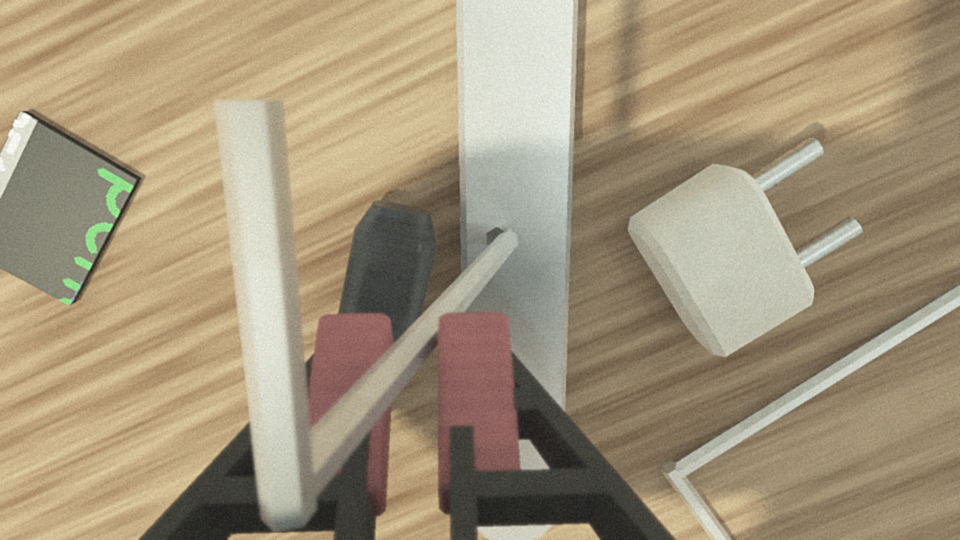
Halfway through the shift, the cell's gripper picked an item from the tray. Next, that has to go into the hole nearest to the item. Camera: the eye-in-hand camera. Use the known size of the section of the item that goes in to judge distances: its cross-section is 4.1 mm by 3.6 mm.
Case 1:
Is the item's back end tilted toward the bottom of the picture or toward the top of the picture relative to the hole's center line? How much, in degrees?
down, 1°

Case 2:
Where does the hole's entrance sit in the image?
[496, 238]

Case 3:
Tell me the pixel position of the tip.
[509, 239]

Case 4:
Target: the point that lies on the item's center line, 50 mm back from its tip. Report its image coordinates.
[427, 331]

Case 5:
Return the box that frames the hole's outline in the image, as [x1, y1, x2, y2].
[486, 227, 506, 248]

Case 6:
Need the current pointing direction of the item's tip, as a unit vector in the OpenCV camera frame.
[0.25, -0.28, 0.93]

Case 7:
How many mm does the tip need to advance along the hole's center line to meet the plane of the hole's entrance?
Hard to tell from nearly end-on: roughly 0 to 4 mm. A look from the side would help.

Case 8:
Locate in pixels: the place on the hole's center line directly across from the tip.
[497, 240]

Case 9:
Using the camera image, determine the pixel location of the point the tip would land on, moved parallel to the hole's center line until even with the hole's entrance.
[508, 236]
